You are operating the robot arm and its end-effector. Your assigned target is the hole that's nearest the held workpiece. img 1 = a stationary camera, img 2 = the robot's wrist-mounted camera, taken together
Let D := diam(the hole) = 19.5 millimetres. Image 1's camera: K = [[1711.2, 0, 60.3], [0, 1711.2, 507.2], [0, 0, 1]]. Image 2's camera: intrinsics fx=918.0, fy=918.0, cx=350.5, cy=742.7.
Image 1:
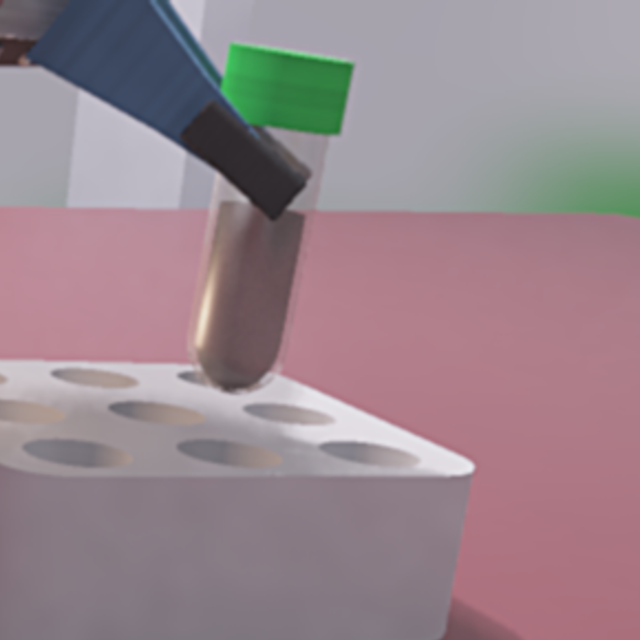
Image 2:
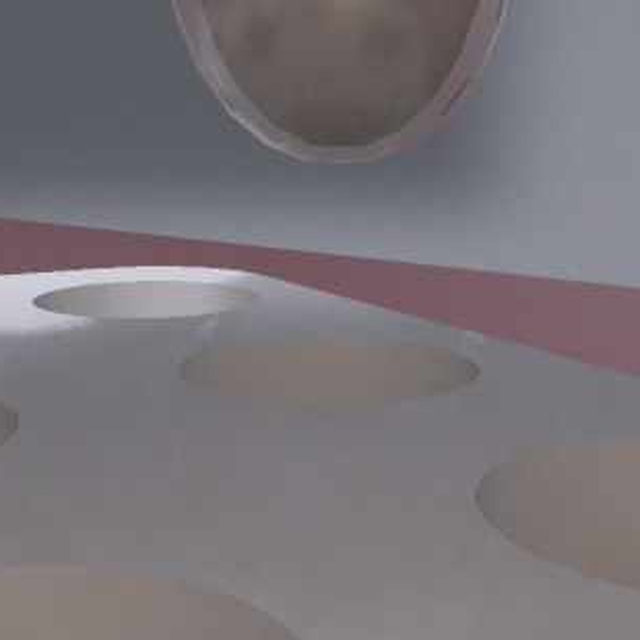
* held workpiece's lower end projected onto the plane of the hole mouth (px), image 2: [337, 371]
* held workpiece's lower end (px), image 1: [228, 392]
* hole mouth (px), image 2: [329, 365]

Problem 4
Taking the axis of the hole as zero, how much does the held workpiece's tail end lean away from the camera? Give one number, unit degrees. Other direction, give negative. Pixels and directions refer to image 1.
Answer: -1
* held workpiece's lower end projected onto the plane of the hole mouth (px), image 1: [220, 452]

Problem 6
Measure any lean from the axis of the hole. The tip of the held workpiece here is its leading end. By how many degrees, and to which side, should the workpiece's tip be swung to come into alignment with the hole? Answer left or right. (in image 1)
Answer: 3 degrees, right
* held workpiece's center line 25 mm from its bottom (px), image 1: [254, 254]
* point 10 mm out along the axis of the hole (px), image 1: [236, 399]
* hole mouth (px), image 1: [229, 453]
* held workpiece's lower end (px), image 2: [337, 162]
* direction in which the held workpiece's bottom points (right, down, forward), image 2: [-0.02, 0.85, 0.53]
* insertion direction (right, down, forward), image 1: [-0.11, 0.96, 0.27]
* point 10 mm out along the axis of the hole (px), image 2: [328, 186]

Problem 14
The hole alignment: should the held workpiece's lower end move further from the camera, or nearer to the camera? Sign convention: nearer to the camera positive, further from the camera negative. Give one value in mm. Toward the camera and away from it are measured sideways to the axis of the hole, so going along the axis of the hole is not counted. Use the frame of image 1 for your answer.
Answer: 0

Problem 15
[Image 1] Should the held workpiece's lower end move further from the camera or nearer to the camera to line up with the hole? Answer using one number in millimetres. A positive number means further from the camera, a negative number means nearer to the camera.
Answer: 0
